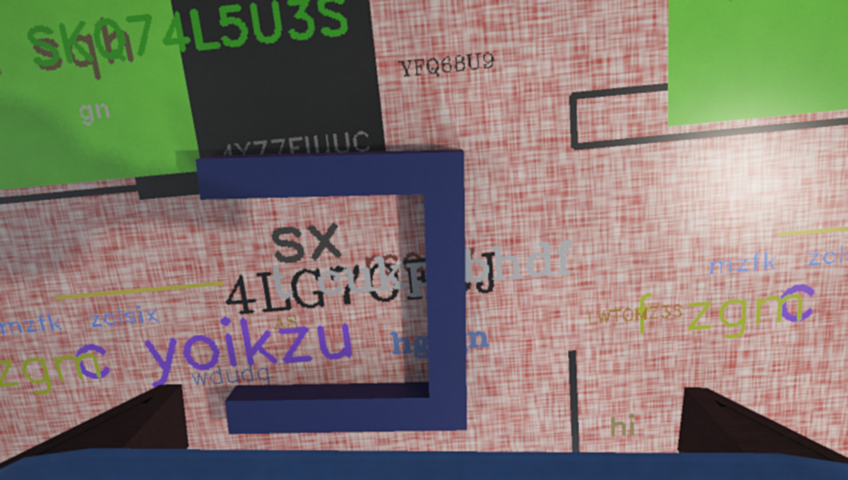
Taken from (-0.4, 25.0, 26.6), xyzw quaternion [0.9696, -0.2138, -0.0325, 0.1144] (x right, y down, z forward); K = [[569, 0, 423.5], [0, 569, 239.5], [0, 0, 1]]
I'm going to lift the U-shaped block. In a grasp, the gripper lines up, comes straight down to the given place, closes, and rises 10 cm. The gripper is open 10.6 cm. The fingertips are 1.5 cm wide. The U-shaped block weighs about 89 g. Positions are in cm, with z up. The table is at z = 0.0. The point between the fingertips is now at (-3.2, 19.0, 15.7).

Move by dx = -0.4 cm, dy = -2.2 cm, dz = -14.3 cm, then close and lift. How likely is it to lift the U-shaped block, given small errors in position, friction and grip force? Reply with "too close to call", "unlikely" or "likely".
too close to call

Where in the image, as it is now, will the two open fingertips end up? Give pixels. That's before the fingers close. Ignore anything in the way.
(331, 294) and (558, 295)

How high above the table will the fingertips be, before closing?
1.4 cm

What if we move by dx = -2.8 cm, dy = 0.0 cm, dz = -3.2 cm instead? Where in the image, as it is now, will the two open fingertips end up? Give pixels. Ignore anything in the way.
(146, 391) and (531, 393)

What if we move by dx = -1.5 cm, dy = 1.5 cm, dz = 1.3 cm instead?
(49, 415) and (608, 419)

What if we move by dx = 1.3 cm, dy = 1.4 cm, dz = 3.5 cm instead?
(114, 434) and (841, 439)
